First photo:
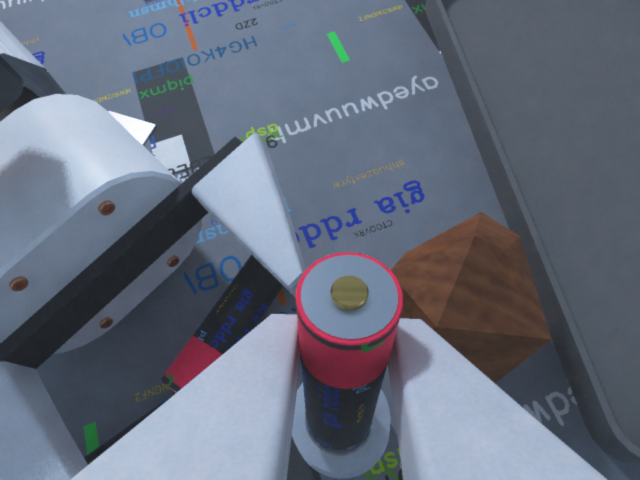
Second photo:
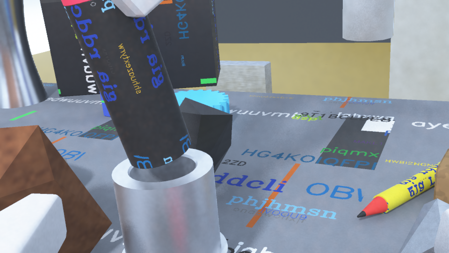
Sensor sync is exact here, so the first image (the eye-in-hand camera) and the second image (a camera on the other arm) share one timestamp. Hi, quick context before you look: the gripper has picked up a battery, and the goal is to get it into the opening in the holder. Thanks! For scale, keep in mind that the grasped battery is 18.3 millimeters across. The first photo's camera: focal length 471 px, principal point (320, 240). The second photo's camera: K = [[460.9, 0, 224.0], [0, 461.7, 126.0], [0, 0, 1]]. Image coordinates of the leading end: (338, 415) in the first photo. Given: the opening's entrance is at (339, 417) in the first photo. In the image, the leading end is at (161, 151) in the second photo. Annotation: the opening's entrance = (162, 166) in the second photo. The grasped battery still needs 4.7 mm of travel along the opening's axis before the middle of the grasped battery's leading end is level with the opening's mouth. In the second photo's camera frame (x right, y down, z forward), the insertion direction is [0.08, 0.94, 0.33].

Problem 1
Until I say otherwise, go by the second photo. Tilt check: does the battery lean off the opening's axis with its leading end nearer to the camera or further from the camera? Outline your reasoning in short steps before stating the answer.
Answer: If it were straight, the battery would be seen about 69° from end-on
It's seen about 65° from end-on
Its top leans 69 - 65 = 4° nearer to the camera, so its leading end points further from the camera
Answer: further
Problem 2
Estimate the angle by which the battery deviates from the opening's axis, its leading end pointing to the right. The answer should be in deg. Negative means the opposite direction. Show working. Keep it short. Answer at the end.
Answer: Leading end at (161, 151)
30 mm back along its center line: (122, 53)
If it were straight, that would be at (146, 46)
The difference has a component of 24.1 px to the left
At about 3.89 px/mm, that's 24.1 / 3.89 = 6.2 mm
Its top leans asin(6.2 / 30) = 12° that way, so its leading end points to the right
Answer: 12
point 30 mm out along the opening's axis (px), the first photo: (337, 405)
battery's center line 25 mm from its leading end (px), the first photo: (341, 382)
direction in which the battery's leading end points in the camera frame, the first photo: [0.00, 0.61, 0.79]
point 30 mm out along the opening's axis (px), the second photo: (148, 63)
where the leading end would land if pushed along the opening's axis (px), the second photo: (163, 166)
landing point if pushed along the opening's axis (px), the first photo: (339, 417)
